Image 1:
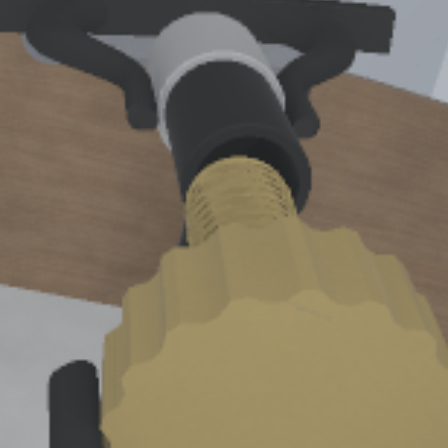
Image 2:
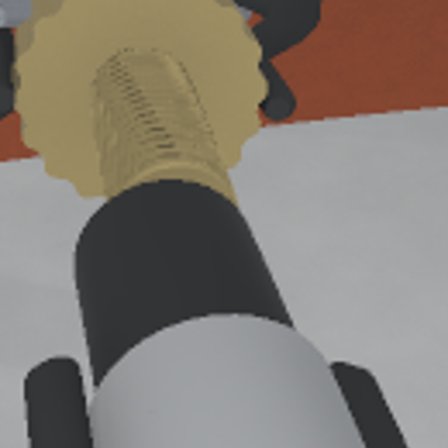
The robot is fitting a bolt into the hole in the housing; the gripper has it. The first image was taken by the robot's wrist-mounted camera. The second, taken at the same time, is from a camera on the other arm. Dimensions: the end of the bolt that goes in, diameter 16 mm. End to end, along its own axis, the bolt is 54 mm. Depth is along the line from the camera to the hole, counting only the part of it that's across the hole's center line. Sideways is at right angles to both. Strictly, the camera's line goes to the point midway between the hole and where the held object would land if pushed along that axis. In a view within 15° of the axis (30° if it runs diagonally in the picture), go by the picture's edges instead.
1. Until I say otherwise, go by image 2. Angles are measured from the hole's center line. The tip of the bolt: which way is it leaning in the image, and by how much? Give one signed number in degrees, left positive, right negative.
2°
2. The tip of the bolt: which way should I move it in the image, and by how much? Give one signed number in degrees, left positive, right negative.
-2°
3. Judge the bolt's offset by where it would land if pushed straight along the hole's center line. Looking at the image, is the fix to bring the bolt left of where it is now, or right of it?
The fix is to bring it left.
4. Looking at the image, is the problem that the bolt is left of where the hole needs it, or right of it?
It's right of it.
